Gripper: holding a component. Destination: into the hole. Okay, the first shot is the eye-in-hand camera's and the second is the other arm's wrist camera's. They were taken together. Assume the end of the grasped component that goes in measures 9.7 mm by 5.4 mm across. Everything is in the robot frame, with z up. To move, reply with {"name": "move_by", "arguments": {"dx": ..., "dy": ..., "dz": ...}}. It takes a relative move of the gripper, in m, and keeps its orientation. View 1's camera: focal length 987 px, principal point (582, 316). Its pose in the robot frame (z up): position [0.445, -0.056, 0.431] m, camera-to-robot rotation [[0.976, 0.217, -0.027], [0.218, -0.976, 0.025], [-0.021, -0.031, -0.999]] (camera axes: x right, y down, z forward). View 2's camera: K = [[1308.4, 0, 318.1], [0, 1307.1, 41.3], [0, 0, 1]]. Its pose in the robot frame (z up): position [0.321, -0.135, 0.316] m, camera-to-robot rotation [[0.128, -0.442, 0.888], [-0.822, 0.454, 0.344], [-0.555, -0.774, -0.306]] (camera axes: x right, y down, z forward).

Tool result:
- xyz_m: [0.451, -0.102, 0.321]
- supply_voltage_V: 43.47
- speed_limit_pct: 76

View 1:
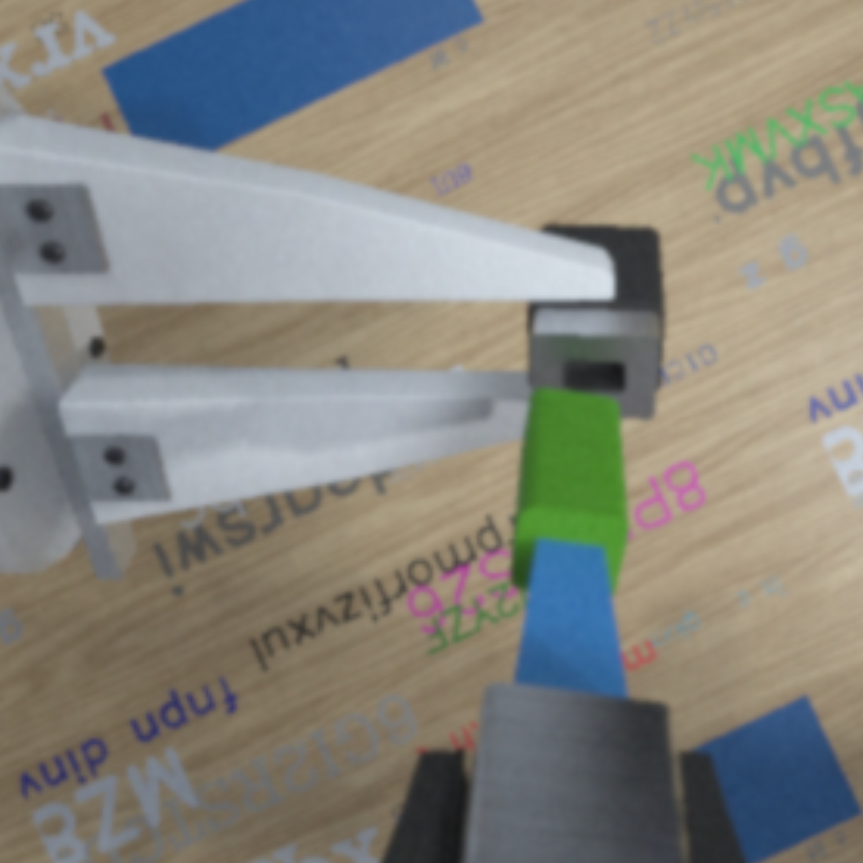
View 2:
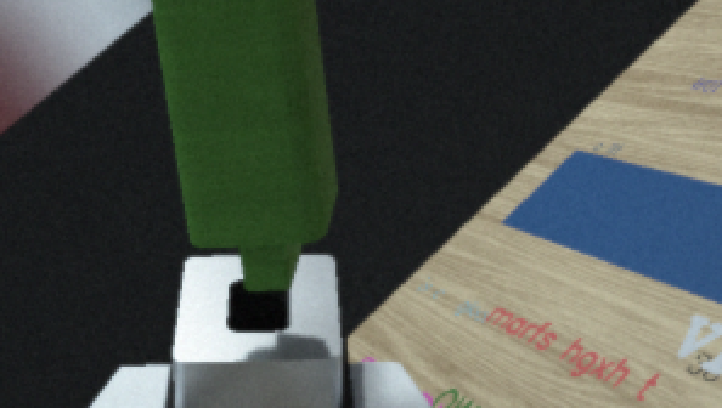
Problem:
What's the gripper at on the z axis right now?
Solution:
0.321
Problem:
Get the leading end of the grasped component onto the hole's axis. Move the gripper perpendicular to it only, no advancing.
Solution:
{"name": "move_by", "arguments": {"dx": 0.004, "dy": 0.002, "dz": 0.001}}
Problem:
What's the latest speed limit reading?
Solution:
76%
